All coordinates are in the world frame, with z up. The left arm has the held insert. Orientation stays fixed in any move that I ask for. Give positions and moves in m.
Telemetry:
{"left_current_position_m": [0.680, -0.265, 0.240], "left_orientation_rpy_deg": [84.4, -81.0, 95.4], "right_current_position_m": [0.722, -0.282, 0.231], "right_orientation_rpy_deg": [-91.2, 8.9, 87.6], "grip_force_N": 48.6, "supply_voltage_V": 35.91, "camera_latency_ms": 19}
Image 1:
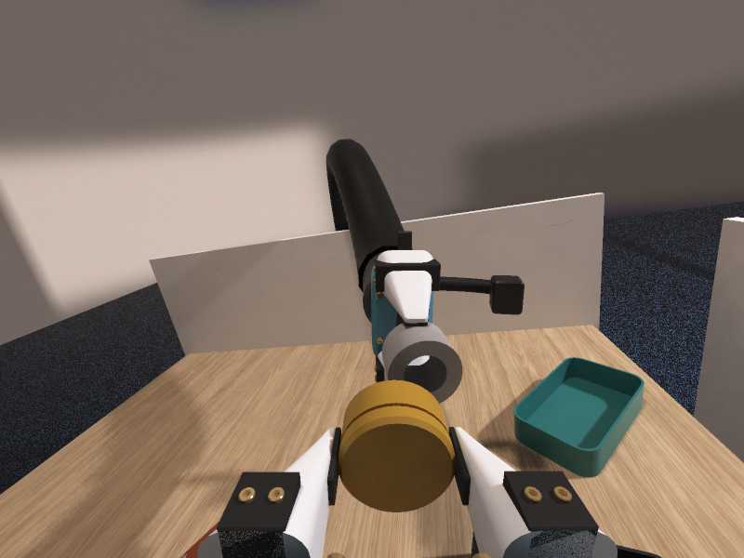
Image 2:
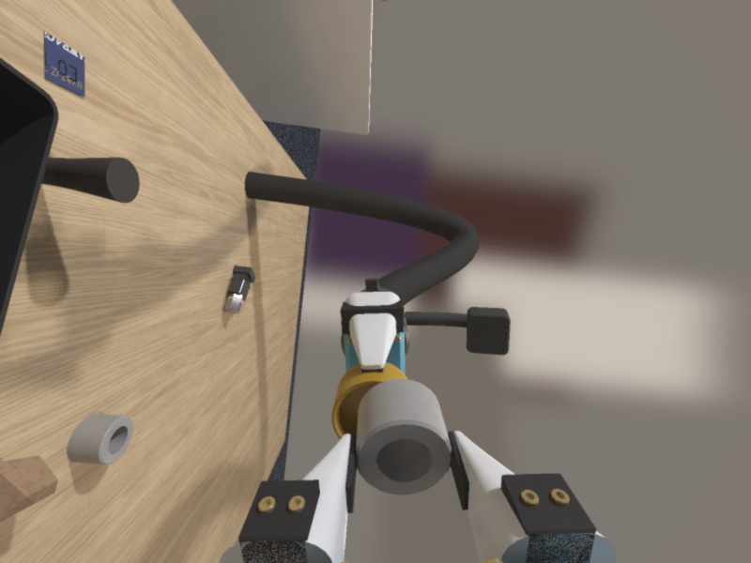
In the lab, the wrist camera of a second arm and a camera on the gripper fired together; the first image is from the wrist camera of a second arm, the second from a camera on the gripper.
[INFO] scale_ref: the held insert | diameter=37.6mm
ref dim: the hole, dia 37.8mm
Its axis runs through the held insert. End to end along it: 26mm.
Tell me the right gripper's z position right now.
0.231 m
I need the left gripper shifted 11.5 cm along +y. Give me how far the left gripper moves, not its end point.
[0.000, 0.115, 0.000]
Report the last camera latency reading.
19 ms
